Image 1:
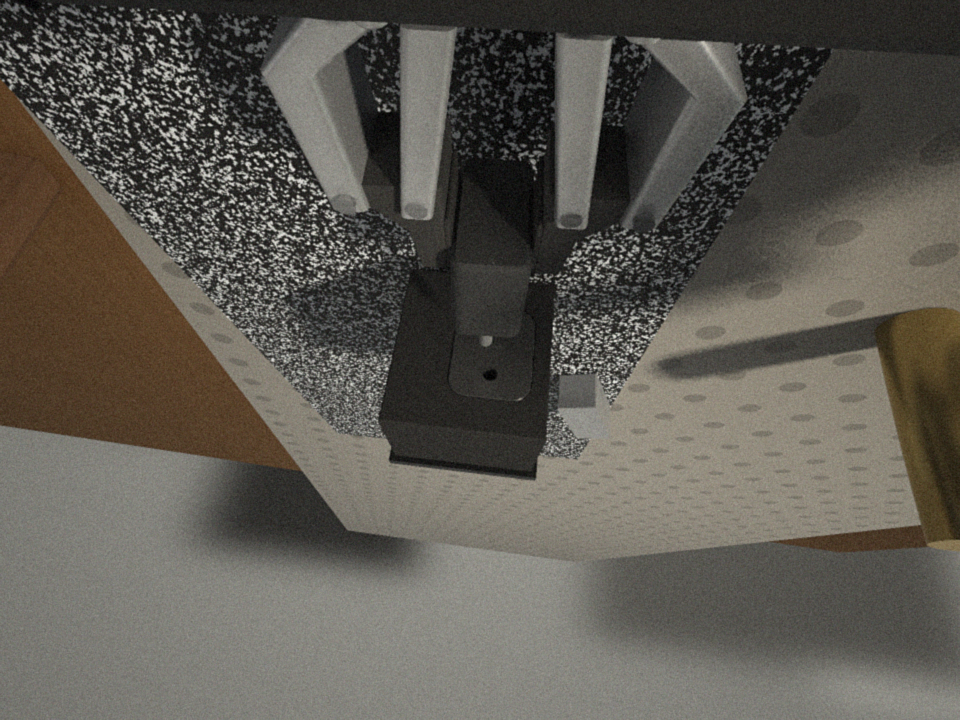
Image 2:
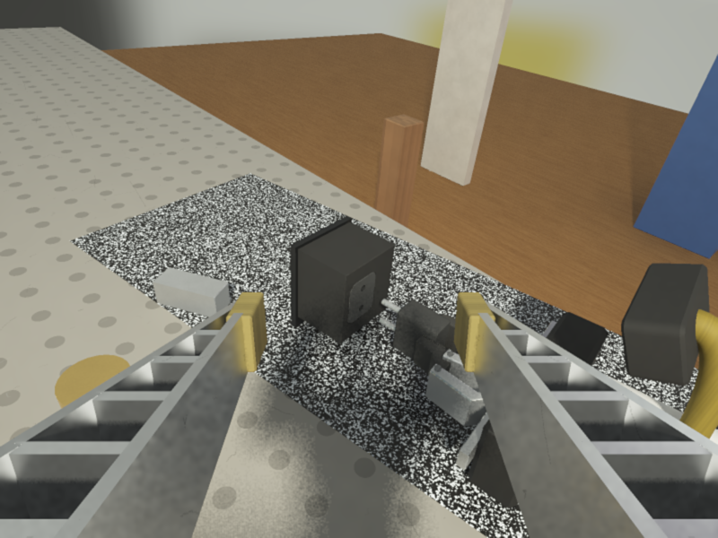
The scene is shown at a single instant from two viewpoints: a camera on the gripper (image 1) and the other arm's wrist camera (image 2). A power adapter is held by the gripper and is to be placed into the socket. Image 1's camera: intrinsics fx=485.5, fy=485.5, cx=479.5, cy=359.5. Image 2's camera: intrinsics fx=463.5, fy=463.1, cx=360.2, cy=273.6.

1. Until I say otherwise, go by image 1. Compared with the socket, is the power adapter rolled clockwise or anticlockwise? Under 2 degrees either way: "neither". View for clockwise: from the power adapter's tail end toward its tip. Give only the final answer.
Anticlockwise

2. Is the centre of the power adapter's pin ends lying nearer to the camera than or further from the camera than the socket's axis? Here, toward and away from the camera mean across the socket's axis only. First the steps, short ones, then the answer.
Image 1: tip at (486, 317), socket at (493, 350)
Image 2: tip at (381, 310), socket at (362, 298)
Let g be the gap along the axis, d the offset away from image 1's camera, and s the offset to the right in image 1
s ≈ -3.2 mm
In image 1 it looks 11.2 mm out along the axis: 0.45 g + 0.89 d + 0.02 s = 11.2
In image 2 it looks 17.1 mm out along the axis: 0.89 g + 0.33 d - 0.31 s = 17.1
Solving: g = 16.5 mm, d = 4.3 mm
Answer: Further

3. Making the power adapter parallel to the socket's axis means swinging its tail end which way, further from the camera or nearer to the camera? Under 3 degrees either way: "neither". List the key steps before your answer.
If it were straight, the power adapter would be seen about 31° from end-on
It's seen about 32° from end-on
Its tail end leans 32 - 31 = 1° further from the camera, so its tip points nearer to the camera
Answer: neither

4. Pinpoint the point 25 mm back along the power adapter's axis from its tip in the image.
(490, 272)

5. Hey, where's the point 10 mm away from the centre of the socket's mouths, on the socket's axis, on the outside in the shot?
(494, 338)

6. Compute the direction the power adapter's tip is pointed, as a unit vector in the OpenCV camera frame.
[-0.03, 0.46, 0.89]

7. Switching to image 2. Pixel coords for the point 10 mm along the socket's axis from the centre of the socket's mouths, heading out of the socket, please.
(372, 304)

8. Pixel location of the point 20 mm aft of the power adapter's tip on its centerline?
(403, 323)

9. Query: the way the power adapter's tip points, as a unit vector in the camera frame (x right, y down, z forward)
[-0.77, -0.44, 0.46]

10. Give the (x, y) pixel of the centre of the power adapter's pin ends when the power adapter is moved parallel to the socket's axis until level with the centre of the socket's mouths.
(364, 300)

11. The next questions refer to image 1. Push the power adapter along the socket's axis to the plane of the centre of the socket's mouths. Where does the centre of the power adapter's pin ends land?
(485, 339)

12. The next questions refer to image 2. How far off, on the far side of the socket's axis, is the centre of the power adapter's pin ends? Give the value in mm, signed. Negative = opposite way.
5.3

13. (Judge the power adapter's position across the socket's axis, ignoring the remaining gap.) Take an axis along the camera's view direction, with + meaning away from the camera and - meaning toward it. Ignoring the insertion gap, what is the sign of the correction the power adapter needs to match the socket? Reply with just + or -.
-
